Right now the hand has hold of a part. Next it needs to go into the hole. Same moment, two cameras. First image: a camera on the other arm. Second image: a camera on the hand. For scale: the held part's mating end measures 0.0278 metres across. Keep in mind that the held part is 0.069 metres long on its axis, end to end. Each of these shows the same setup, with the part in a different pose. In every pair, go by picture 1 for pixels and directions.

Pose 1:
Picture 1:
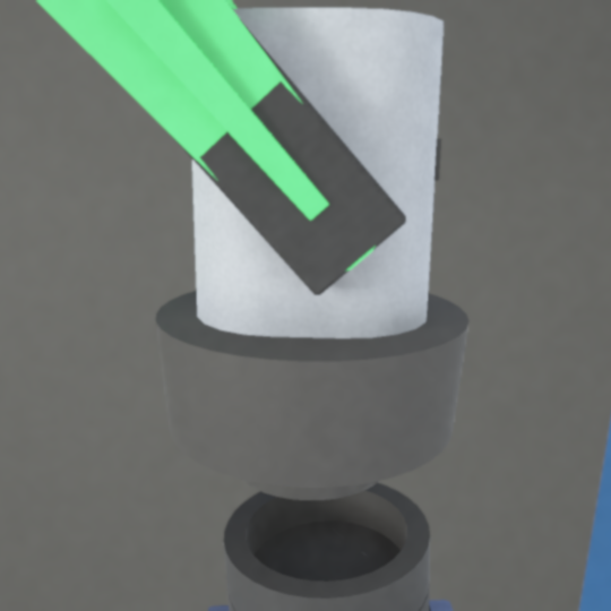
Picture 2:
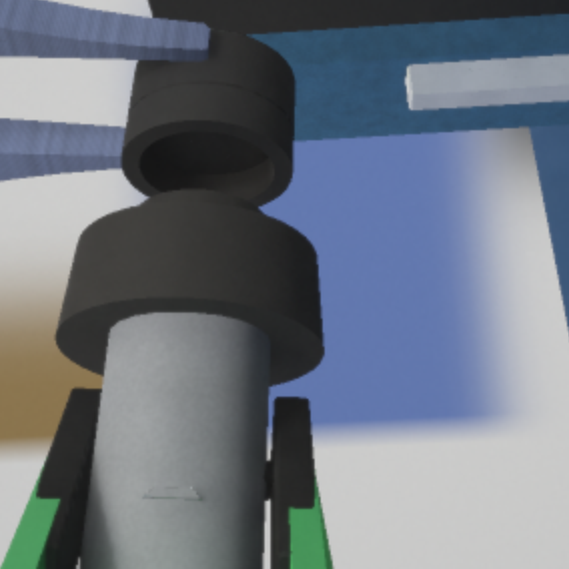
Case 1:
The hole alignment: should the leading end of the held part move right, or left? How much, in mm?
right, 2.3 mm
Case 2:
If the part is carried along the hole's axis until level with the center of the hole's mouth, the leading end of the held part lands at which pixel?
(313, 528)
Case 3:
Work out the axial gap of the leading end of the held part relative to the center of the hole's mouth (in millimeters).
13.6 mm

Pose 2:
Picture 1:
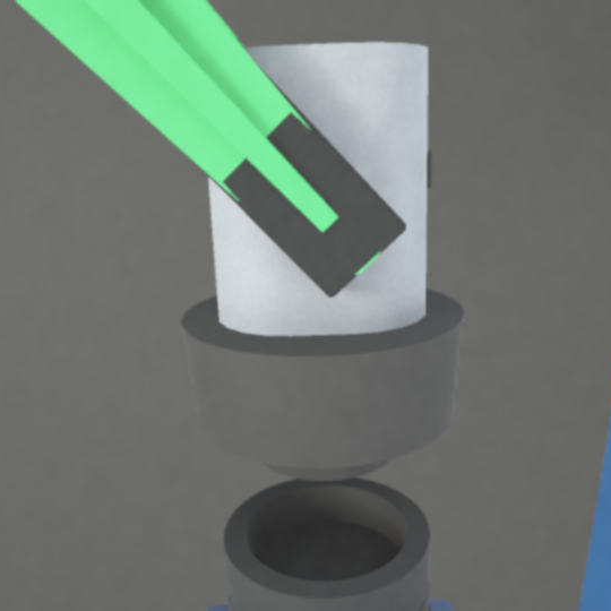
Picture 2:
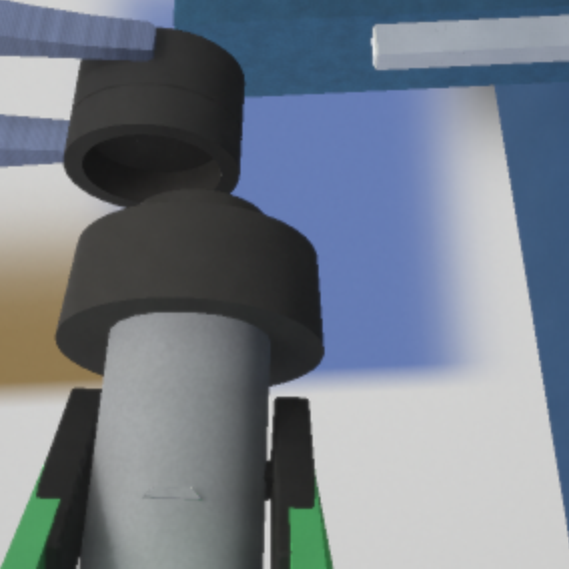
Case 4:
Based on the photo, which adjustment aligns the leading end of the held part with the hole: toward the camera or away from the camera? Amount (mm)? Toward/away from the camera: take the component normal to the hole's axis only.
toward, 10.8 mm
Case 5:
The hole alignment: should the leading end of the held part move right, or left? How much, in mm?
left, 0.5 mm
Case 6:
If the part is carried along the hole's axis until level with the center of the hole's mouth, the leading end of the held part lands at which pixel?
(328, 494)
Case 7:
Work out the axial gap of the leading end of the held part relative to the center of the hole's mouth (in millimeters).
10.6 mm

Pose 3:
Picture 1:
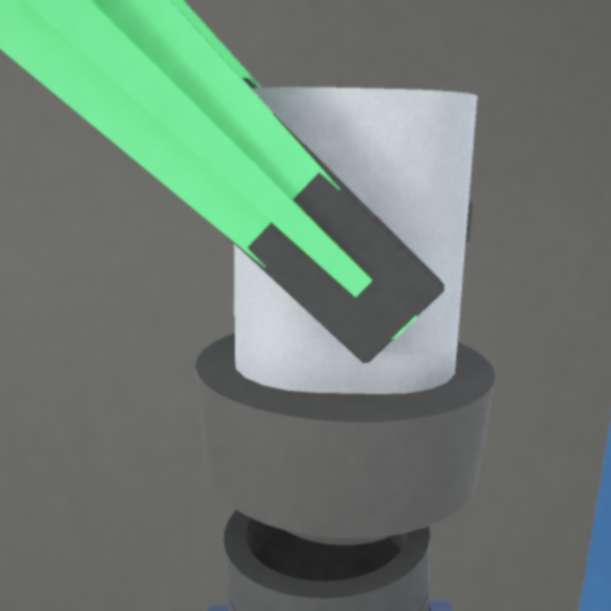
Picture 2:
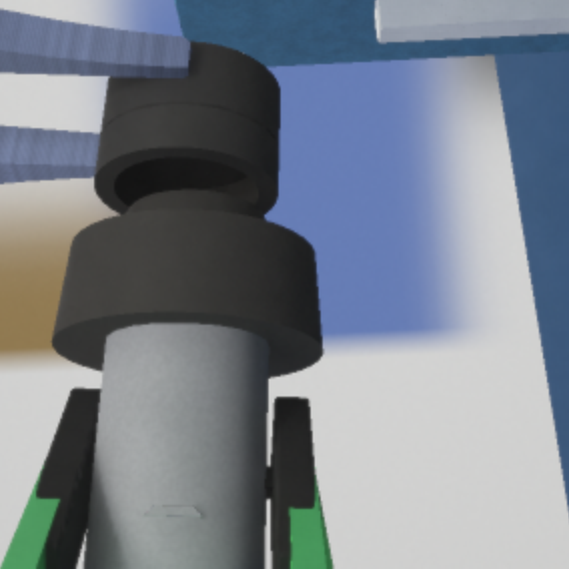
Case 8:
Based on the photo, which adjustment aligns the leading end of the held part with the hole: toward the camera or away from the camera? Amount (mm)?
toward, 2.2 mm
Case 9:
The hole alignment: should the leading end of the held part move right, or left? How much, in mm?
left, 2.4 mm
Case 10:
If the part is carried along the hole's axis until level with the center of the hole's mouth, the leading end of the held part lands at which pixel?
(339, 520)
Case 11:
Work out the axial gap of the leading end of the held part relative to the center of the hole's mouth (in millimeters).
4.1 mm

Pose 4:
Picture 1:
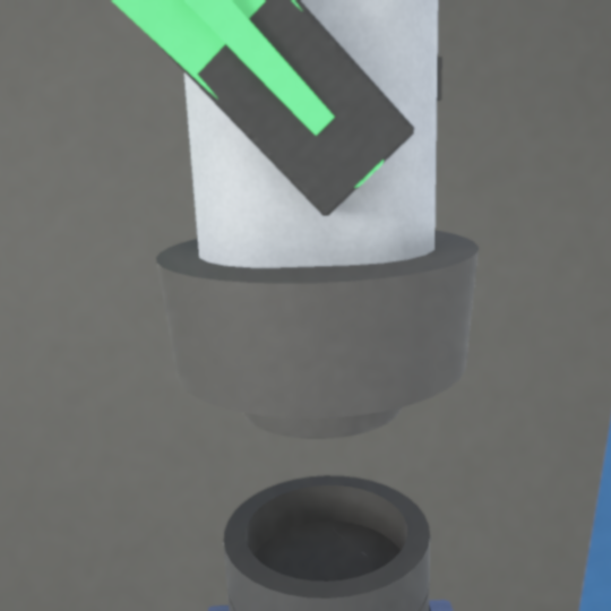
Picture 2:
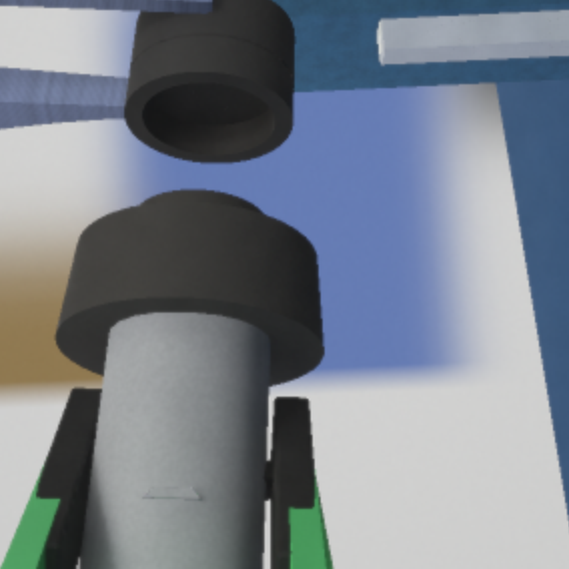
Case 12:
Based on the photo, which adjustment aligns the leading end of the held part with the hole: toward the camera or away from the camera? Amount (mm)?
0.0 mm
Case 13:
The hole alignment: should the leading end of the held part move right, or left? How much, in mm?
0.0 mm
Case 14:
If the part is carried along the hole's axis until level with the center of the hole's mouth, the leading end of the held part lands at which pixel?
(326, 527)
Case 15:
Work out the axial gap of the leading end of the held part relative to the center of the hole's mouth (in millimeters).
23.8 mm

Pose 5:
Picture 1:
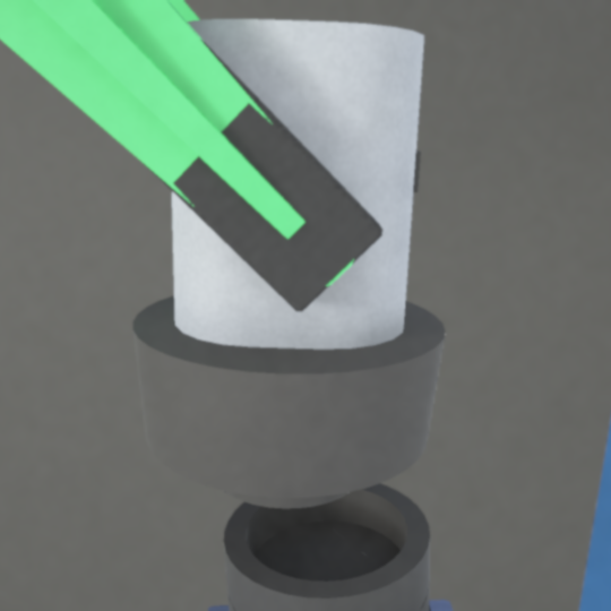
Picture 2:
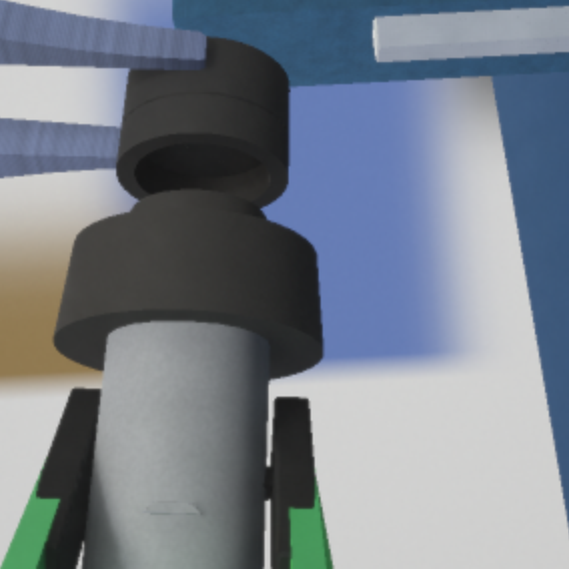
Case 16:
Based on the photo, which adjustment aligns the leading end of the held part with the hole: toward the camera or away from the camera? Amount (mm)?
toward, 0.4 mm
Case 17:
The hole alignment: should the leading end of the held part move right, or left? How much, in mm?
right, 6.4 mm
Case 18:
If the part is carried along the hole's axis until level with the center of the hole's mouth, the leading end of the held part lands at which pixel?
(290, 528)
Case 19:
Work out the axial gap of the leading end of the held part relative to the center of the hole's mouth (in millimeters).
12.4 mm

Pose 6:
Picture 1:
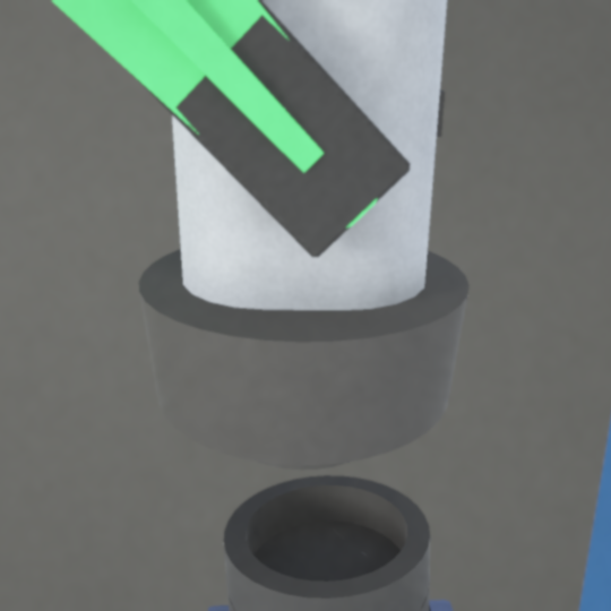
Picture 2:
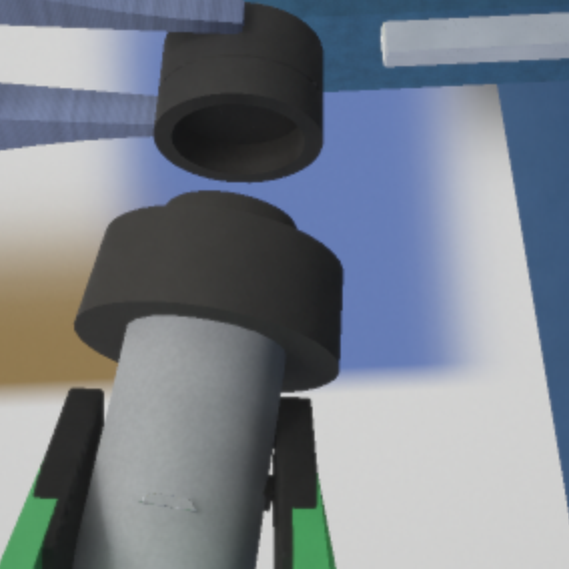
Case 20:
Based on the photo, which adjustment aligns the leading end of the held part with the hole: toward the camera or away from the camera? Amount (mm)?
away, 0.4 mm
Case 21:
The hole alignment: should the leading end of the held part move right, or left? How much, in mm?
right, 3.2 mm
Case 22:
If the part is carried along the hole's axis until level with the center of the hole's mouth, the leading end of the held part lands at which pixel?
(308, 529)
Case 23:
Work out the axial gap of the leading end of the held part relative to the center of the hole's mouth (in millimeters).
20.6 mm
